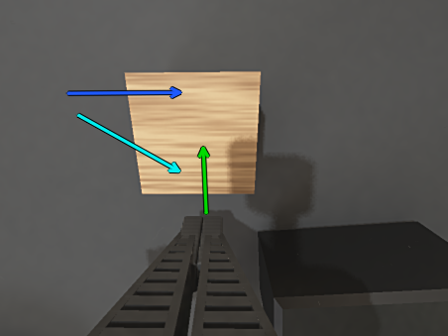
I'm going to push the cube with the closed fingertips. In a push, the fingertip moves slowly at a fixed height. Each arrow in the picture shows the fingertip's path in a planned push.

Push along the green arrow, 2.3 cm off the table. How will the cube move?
It slides along with almost no turn.
